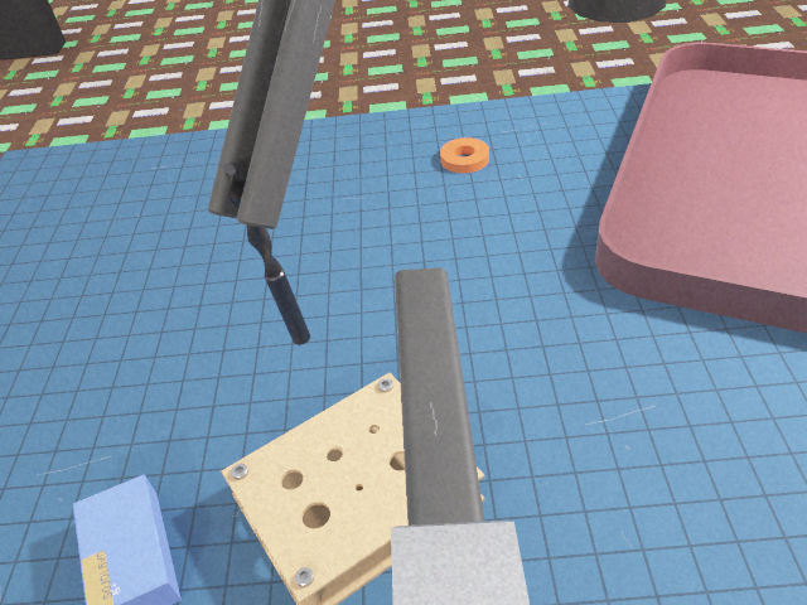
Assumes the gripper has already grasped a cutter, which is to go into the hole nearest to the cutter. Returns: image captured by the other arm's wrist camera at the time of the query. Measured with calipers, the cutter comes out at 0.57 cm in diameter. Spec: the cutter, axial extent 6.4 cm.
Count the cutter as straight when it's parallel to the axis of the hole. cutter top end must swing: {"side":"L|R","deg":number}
{"side":"R","deg":5}
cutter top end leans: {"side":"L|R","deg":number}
{"side":"L","deg":5}
